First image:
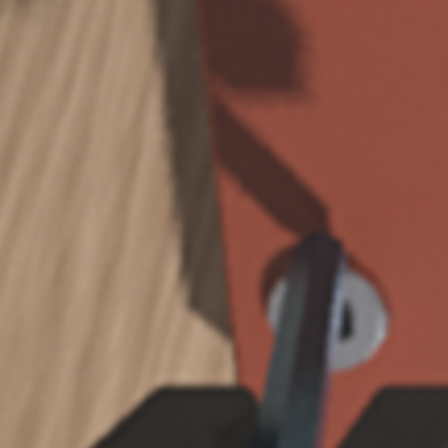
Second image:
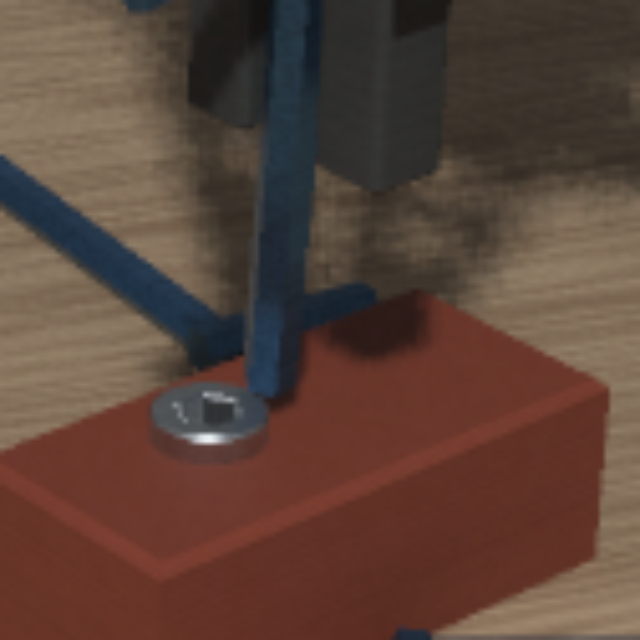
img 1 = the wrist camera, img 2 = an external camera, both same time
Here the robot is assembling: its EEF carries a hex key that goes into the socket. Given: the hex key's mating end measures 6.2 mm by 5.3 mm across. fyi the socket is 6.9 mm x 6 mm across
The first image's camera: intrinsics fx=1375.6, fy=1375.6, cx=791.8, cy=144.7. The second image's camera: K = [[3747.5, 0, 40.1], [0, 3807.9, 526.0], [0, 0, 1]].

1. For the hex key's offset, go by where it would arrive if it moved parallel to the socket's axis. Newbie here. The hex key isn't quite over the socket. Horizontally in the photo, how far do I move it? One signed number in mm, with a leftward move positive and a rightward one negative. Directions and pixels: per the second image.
+6.4 mm

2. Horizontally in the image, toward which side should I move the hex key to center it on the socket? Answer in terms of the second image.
The left.

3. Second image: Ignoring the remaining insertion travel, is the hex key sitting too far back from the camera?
Yes.

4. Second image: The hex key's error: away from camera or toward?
Away from the camera.

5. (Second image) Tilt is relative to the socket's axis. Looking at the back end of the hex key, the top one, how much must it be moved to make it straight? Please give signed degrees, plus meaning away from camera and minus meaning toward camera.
+16°

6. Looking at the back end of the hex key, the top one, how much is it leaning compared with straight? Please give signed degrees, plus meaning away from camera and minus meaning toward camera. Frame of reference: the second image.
-16°
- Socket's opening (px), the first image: [324, 319]
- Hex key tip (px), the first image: [320, 253]
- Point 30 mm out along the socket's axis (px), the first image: [217, 438]
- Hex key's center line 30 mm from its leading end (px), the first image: [294, 404]
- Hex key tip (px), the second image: [269, 380]
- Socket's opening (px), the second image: [209, 409]
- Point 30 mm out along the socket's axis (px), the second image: [217, 151]
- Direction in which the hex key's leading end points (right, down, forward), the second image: [-0.02, 0.69, 0.72]
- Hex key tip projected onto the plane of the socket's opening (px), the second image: [269, 388]
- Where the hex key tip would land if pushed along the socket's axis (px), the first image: [323, 250]

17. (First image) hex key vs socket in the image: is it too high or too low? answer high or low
high

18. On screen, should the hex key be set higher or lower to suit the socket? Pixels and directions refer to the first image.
lower

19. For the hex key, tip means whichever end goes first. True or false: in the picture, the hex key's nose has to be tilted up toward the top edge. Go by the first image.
False

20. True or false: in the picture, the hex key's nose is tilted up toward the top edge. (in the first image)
True

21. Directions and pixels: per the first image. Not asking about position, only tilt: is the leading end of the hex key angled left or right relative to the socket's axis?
Left

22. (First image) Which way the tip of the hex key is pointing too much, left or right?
It points too much to the left.
